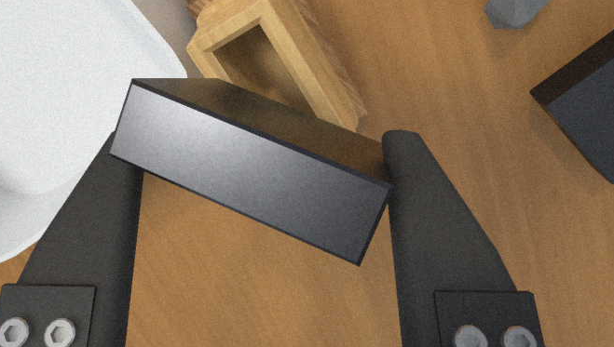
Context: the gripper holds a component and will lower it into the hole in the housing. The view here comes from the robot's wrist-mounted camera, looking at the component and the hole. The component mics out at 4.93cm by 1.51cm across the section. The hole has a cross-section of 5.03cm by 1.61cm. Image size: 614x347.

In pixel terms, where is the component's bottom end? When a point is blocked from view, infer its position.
x=288, y=134
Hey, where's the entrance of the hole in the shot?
x=280, y=110
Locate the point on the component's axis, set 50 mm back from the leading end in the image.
x=250, y=163
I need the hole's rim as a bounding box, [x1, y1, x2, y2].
[211, 25, 343, 183]
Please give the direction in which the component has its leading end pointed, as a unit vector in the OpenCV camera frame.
[0.22, -0.09, 0.97]
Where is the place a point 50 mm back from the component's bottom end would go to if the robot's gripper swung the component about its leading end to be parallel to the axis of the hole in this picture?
x=291, y=248
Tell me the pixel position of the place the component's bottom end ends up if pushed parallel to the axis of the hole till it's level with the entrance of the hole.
x=287, y=119
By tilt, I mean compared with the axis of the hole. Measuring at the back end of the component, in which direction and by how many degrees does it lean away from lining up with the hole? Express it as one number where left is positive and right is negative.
+9°
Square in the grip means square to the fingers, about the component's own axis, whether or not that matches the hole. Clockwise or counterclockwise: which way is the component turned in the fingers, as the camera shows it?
clockwise
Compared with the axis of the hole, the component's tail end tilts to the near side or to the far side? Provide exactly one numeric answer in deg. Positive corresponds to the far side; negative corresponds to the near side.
-20
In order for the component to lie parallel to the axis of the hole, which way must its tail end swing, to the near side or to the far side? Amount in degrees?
Far side, 20°
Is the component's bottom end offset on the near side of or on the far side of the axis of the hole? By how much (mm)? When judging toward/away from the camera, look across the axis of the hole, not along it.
Far side, 3.3 mm
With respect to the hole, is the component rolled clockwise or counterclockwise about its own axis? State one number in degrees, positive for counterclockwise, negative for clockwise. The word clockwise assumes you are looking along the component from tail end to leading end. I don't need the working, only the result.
40
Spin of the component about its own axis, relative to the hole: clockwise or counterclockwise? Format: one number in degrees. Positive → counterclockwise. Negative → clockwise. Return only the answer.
40
